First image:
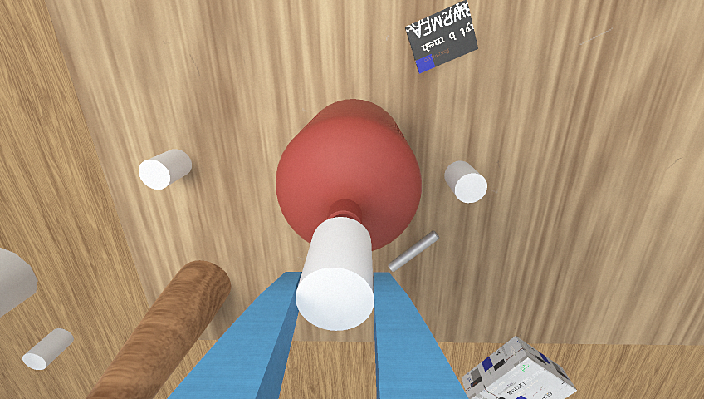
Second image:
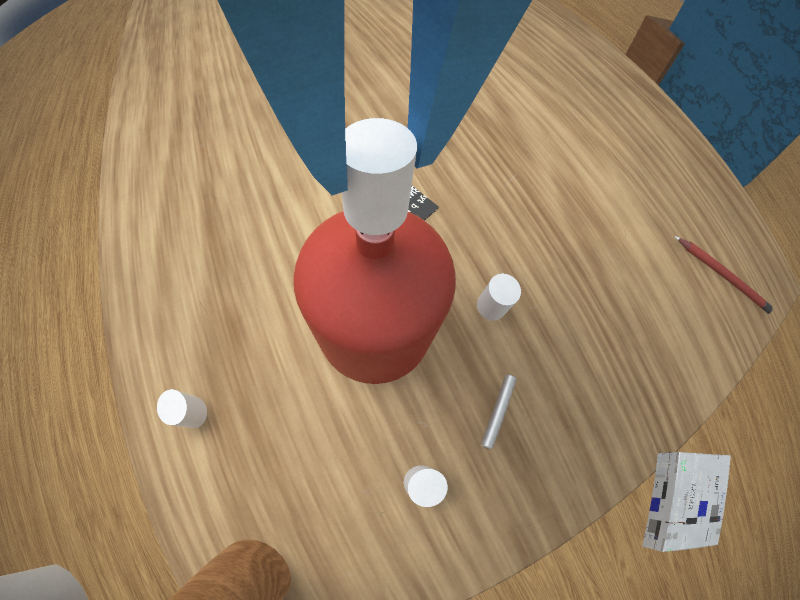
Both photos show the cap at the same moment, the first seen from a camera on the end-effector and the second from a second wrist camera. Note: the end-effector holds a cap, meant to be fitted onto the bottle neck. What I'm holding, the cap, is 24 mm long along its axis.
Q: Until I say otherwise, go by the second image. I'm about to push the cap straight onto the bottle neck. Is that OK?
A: Yes. It's lined up and straight, so guide it straight on.
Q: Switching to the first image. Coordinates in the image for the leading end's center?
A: (341,243)
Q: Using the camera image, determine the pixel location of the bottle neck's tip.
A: (343,227)
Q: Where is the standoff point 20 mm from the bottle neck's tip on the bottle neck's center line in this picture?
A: (338,264)
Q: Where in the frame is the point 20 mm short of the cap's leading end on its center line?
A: (336,287)
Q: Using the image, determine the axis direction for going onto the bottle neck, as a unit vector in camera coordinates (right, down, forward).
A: [0.03, -0.39, 0.92]
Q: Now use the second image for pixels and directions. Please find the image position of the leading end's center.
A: (375,208)
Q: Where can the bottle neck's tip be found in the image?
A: (375,226)
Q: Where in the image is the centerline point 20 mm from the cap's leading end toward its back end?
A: (376,157)
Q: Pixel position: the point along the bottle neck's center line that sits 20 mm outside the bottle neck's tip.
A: (375,182)
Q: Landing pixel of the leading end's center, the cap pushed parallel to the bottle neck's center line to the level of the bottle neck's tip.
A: (375,226)
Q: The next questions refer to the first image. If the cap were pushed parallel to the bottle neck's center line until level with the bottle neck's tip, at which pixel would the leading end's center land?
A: (343,228)
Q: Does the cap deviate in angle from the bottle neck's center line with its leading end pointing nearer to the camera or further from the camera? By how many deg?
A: 0°
